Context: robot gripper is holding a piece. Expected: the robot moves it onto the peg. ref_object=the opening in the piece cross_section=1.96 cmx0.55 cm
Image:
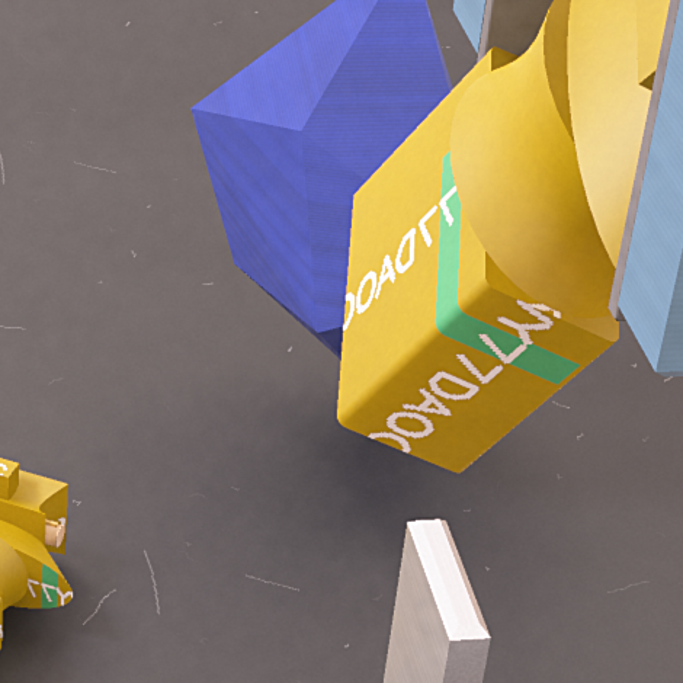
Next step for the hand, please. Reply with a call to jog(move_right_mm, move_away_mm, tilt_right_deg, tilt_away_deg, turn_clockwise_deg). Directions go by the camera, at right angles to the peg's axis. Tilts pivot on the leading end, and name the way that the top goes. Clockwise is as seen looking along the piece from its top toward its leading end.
jog(7.5, 3.9, -28, 15, -9)
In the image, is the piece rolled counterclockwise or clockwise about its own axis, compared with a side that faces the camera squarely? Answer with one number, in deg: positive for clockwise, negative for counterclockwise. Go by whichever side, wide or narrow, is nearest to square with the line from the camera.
-32
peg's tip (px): (449, 570)
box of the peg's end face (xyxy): [420, 519, 479, 624]
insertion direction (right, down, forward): [-0.10, 0.81, 0.57]
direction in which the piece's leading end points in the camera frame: [-0.52, 0.49, 0.70]
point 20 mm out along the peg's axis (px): (476, 407)
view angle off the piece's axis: 48°
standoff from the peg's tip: 29.8 mm
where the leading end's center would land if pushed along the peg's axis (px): (369, 583)
